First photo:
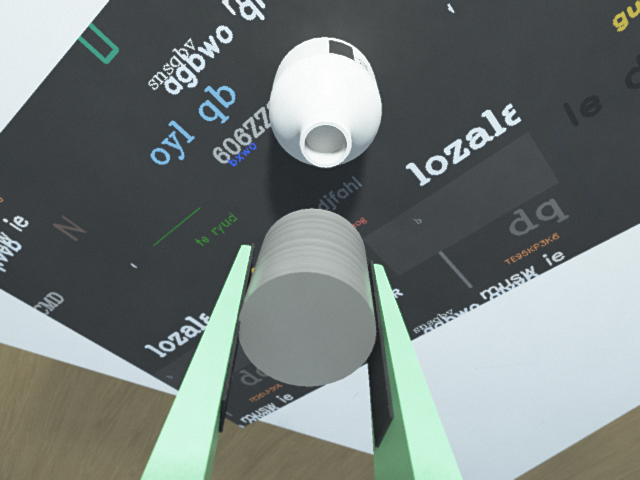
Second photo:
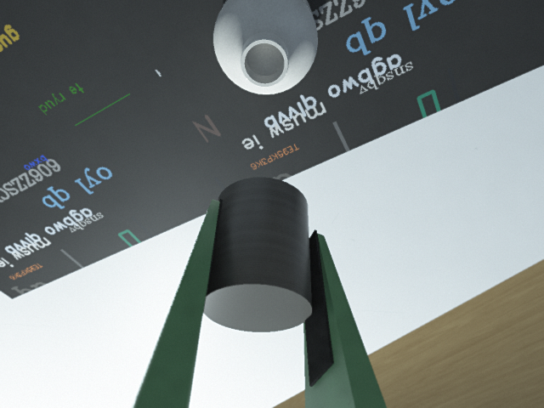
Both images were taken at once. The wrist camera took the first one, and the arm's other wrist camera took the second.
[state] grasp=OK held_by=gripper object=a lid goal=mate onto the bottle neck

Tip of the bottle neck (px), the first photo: (325, 145)
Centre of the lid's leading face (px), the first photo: (313, 257)
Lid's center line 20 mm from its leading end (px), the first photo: (309, 301)
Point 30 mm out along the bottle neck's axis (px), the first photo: (326, 183)
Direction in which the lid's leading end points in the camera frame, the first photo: [0.01, -0.42, 0.91]
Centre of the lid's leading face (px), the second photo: (262, 207)
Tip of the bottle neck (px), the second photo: (264, 64)
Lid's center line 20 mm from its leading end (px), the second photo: (259, 270)
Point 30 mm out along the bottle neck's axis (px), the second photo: (262, 90)
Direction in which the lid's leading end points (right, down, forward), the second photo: [0.02, -0.77, 0.64]
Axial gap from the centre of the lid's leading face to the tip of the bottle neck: 85 mm
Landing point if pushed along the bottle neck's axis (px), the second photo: (266, 91)
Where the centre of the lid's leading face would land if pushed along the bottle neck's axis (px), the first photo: (316, 117)

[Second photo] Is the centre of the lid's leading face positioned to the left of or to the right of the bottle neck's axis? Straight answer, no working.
Right

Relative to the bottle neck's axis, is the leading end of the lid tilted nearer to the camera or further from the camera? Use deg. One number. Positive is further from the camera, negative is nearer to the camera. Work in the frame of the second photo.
-13

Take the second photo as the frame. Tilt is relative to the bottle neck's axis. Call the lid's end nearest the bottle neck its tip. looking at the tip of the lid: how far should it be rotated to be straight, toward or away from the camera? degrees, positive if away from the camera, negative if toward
+13°

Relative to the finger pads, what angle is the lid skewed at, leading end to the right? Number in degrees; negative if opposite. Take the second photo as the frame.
-4

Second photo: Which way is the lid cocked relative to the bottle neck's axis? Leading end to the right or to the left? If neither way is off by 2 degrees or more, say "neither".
neither

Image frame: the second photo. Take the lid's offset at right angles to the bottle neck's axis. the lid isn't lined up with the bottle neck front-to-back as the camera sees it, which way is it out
back, away from the camera

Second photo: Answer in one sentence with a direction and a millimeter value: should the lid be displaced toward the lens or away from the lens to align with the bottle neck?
It should be displaced 12 mm toward the lens.
